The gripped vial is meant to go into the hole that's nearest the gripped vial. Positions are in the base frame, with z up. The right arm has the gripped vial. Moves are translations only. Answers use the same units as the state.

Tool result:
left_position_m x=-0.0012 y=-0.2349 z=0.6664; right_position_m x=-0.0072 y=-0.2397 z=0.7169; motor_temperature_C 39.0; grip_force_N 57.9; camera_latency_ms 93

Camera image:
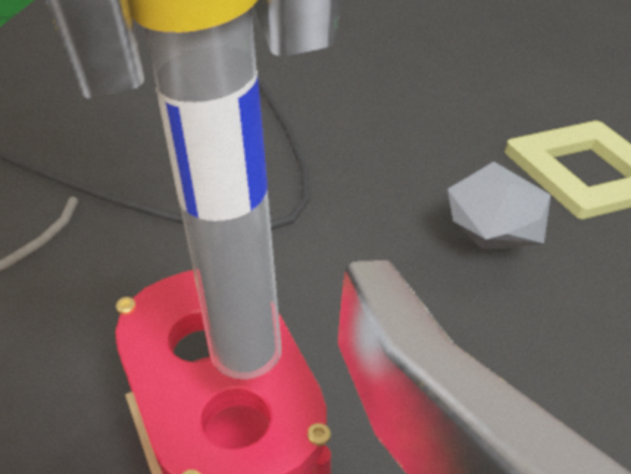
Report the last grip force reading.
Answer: 57.9 N
